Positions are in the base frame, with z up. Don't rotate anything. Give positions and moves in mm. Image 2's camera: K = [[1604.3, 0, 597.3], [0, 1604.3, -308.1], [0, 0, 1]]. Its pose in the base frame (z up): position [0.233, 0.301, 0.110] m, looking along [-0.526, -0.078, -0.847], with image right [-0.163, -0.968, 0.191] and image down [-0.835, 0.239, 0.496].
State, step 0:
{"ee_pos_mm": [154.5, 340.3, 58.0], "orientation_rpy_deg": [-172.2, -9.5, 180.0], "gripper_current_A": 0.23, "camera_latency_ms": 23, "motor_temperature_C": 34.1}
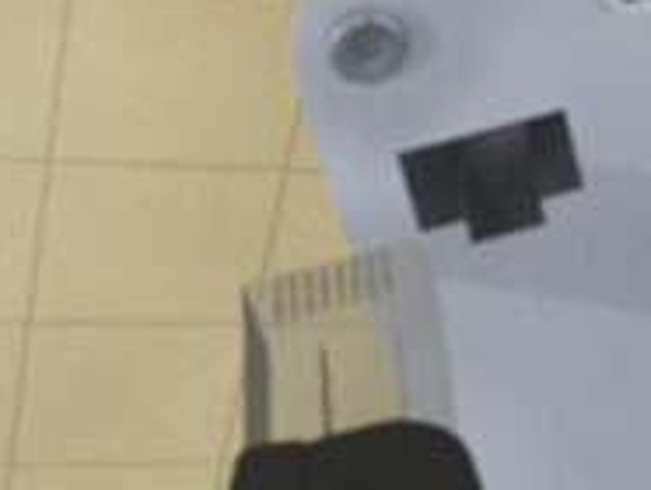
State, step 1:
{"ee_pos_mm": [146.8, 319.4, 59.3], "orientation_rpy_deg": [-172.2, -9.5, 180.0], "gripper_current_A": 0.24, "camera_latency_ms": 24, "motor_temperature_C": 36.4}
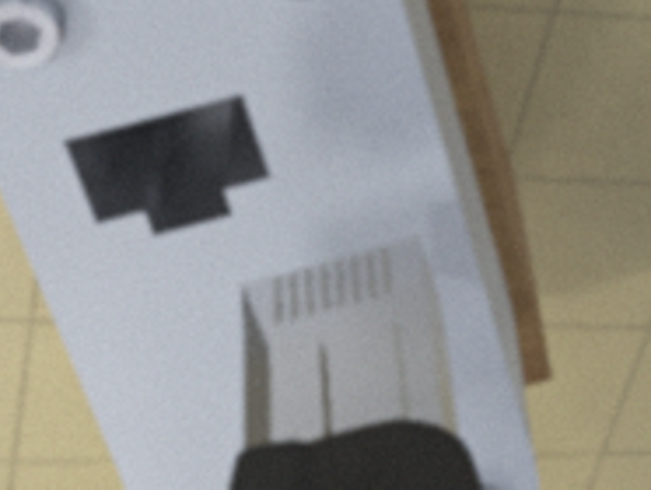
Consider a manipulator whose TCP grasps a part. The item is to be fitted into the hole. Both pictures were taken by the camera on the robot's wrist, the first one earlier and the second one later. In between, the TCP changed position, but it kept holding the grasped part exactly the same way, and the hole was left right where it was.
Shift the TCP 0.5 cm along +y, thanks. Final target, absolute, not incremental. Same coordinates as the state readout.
[146.8, 324.4, 59.3]
